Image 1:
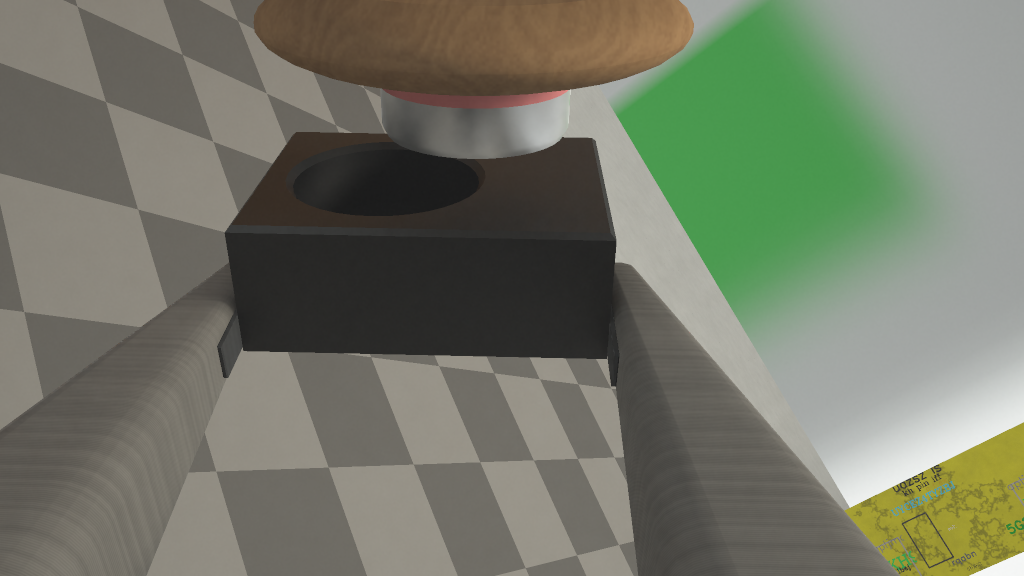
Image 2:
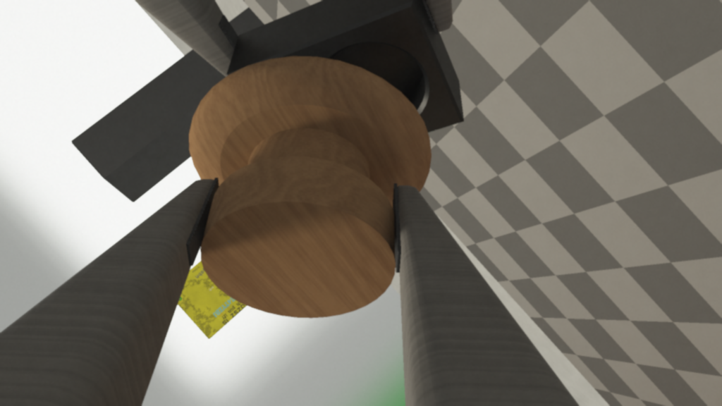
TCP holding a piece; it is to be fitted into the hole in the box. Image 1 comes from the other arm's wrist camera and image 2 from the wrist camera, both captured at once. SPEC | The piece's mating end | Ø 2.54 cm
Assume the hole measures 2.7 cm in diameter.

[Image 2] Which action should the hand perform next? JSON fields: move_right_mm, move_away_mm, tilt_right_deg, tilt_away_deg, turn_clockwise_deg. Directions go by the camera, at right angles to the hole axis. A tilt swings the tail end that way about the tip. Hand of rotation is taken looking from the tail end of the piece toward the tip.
{"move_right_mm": 13.6, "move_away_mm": -3.0, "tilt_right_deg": -1, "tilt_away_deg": -1, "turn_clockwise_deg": 0}
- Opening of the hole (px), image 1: (386,175)
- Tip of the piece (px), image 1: (475,129)
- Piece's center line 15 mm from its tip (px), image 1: (475,16)
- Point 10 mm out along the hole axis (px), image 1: (383,108)
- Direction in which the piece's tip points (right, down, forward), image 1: [-0.02, 0.88, 0.47]
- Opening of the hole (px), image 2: (372,91)
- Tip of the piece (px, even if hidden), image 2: (315,117)
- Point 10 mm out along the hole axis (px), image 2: (371,116)
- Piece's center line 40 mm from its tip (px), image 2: (301,244)
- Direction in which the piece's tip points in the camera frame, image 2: [0.03, -0.74, 0.67]
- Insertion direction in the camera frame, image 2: [0.04, -0.73, 0.68]
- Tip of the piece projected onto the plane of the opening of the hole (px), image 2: (318,95)
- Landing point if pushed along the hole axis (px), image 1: (476,188)
